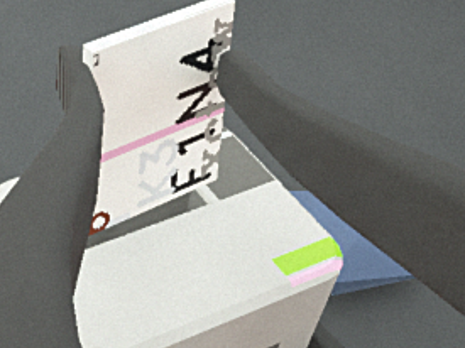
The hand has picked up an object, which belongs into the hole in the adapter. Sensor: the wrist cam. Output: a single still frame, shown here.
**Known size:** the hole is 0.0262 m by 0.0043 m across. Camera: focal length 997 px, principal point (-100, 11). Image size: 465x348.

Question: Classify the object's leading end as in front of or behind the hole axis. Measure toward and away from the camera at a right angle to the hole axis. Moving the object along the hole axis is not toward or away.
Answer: In front
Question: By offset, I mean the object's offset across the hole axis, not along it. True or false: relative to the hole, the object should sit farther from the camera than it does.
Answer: True
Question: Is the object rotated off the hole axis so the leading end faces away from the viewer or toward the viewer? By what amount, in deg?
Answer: 7.1° toward
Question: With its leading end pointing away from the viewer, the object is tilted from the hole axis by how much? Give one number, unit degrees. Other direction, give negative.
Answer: -7.1
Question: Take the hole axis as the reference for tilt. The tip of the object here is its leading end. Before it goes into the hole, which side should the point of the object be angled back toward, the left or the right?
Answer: It should be angled back toward the left.
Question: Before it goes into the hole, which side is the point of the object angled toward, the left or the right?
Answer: It's angled toward the right.
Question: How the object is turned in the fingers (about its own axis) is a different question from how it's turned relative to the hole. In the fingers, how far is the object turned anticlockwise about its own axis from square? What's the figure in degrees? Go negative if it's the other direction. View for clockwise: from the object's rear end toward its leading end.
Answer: 29.8
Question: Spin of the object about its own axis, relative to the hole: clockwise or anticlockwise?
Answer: Anticlockwise
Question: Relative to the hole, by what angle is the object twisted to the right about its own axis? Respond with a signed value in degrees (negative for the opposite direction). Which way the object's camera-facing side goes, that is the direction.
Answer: 4.4
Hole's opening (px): (134, 217)
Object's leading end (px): (150, 204)
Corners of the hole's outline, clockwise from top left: (57, 233), (193, 184), (208, 202), (70, 253)
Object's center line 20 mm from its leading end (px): (156, 94)
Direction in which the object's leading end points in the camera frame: [0.08, 0.87, 0.49]
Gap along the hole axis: 10.7 mm
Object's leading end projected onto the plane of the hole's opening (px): (139, 248)
